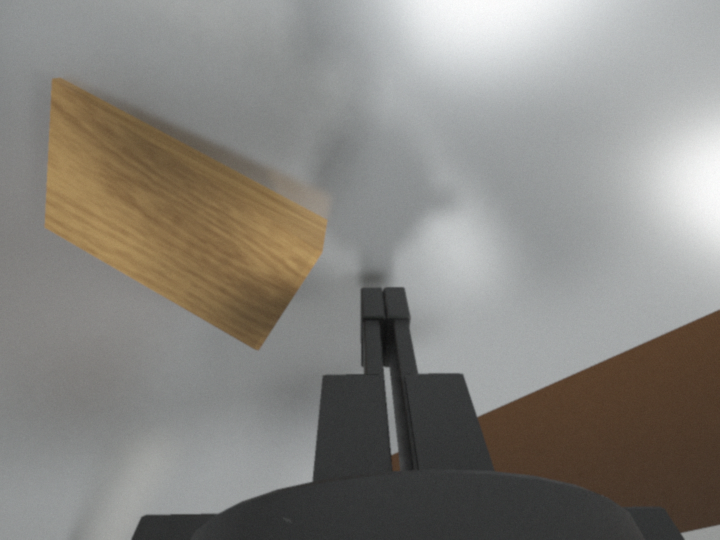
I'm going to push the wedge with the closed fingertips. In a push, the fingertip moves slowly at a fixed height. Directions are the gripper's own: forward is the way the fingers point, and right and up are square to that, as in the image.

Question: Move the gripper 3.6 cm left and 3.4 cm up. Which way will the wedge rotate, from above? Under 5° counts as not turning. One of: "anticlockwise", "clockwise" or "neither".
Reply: anticlockwise

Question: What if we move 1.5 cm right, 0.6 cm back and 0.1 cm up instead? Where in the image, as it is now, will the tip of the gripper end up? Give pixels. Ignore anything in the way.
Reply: (424, 322)

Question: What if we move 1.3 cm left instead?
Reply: (346, 313)
